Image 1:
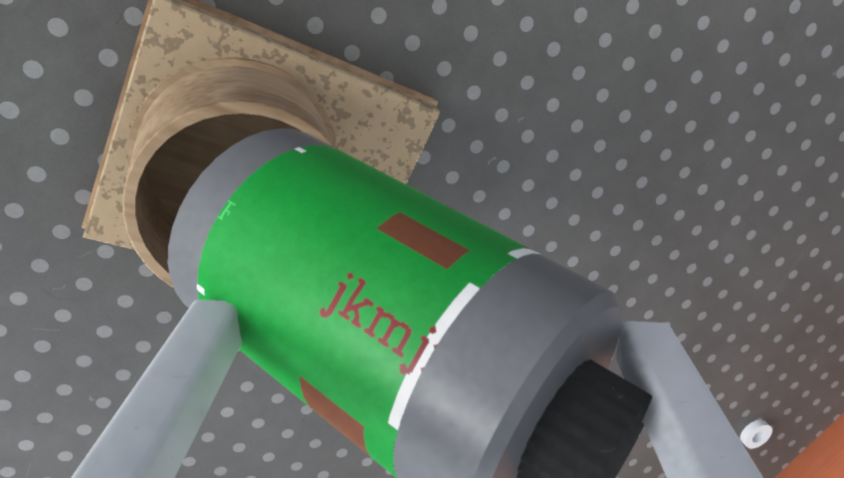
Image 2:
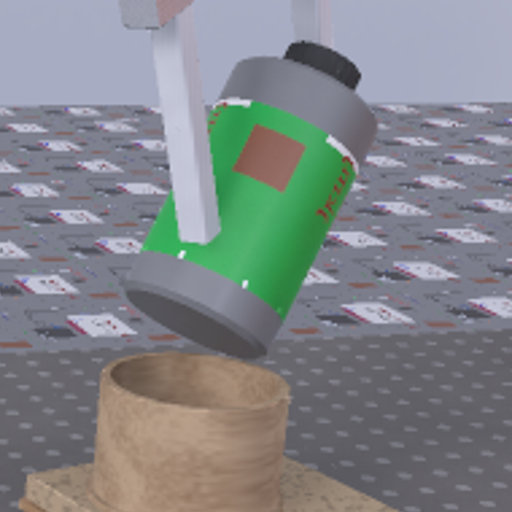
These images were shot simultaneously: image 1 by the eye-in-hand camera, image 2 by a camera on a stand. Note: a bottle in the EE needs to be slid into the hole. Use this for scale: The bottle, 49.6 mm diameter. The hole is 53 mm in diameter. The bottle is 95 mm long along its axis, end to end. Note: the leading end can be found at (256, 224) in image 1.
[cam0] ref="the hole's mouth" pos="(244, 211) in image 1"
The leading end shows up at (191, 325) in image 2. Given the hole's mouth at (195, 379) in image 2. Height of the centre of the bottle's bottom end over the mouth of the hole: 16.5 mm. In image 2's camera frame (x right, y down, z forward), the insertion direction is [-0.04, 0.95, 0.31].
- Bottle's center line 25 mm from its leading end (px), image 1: (329, 271)
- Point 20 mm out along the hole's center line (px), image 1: (249, 247)
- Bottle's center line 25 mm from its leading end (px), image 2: (226, 255)
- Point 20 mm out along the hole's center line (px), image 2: (201, 318)
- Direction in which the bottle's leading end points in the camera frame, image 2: [-0.46, 0.88, -0.11]
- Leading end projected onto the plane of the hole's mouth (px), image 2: (186, 375)
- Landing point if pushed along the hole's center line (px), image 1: (252, 196)

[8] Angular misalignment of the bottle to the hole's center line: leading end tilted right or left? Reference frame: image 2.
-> Left

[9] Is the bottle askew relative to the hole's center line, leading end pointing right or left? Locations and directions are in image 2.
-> Left

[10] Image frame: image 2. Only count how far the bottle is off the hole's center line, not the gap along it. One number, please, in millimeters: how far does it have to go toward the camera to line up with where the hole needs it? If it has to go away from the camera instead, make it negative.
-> +4.0 mm

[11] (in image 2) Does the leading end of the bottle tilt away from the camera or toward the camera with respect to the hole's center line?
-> Toward

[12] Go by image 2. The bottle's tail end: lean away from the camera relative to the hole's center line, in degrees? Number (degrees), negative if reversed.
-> +28

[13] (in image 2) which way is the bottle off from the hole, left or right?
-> left

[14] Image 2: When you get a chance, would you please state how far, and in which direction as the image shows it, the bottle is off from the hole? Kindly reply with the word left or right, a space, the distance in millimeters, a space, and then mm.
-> left 2.7 mm

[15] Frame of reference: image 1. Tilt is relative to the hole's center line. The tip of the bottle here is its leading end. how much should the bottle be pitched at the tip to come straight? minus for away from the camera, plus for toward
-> -10°

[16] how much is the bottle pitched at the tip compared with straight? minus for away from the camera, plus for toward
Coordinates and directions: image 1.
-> +10°
